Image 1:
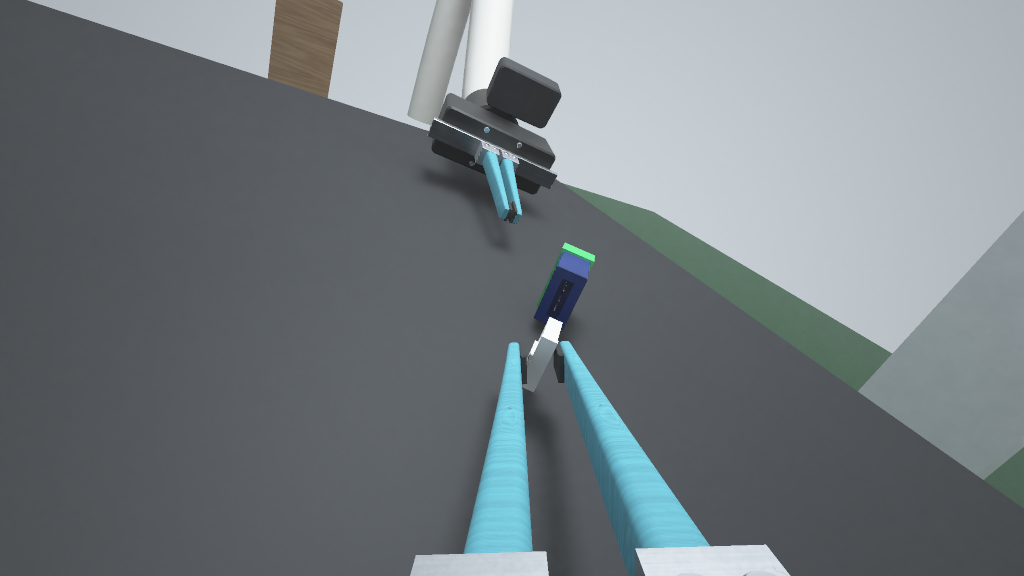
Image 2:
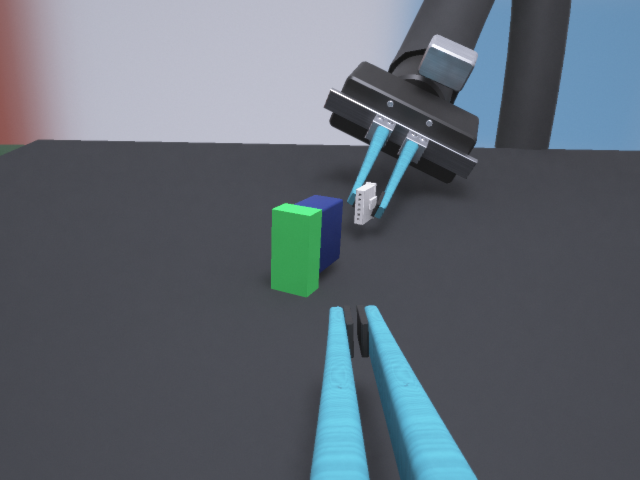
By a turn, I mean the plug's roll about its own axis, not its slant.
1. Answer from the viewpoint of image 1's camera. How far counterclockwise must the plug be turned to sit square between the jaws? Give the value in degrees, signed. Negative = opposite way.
+23.0
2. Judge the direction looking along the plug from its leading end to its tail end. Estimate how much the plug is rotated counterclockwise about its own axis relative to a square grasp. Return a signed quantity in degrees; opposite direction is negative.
+23.0
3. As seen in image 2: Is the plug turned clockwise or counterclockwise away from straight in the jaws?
counterclockwise
